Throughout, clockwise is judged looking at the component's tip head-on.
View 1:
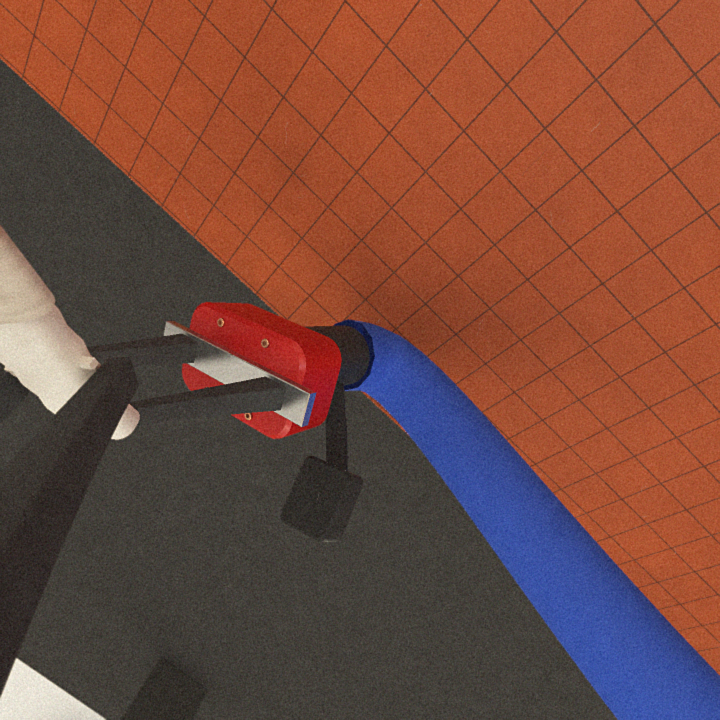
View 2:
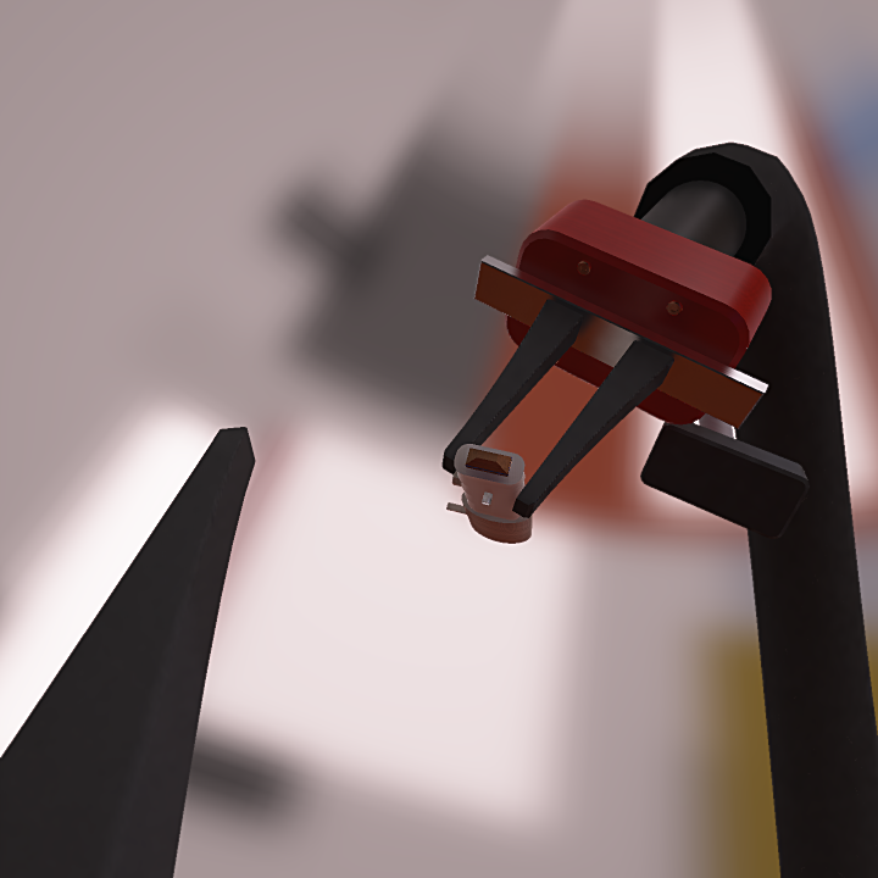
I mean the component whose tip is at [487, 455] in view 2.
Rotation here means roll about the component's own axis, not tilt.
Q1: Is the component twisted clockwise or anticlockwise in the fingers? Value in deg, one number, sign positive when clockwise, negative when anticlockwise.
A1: -18.3

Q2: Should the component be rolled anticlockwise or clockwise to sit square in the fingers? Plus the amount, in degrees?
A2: clockwise, 18.3 degrees
